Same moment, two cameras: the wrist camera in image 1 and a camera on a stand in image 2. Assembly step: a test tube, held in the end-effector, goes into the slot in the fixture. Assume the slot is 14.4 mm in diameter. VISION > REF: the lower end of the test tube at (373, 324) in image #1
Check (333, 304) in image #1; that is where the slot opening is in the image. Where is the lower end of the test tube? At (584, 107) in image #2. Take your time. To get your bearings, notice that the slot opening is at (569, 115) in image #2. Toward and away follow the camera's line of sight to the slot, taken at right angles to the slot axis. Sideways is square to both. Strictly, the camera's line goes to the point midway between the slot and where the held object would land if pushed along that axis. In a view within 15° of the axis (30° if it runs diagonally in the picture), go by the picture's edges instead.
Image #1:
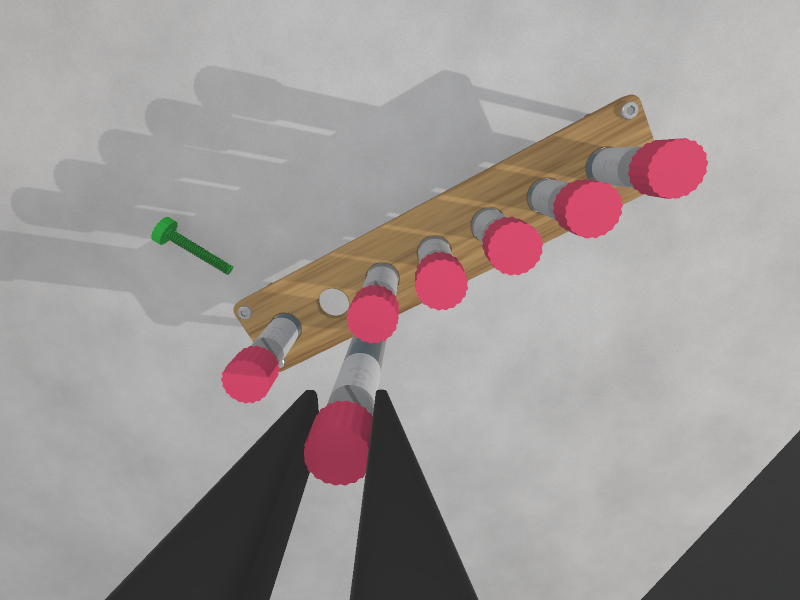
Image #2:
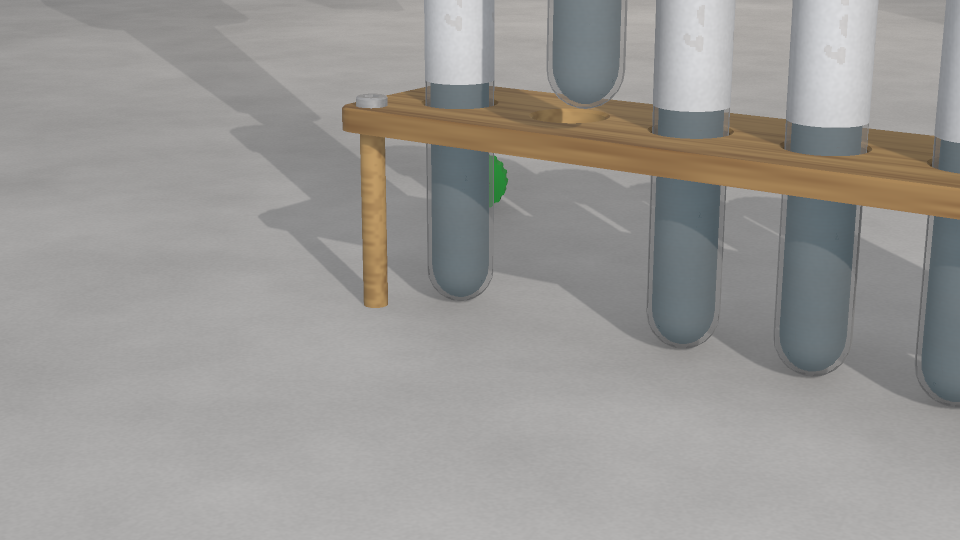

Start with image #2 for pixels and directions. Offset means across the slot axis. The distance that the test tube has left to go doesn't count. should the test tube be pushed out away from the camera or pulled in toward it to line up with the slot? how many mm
pushed out away from the camera, 20 mm
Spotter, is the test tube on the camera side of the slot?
Yes
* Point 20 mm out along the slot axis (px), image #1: (324, 319)
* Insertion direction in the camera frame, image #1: [0.03, -0.31, 0.95]
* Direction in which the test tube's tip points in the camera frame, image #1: [0.04, -0.30, 0.95]
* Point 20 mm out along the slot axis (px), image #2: (571, 9)
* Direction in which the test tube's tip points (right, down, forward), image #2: [-0.01, 0.96, 0.27]
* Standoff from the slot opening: 5 mm
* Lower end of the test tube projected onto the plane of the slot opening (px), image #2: (584, 136)
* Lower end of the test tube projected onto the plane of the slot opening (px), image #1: (374, 320)
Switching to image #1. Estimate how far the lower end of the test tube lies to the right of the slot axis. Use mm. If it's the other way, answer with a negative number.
20
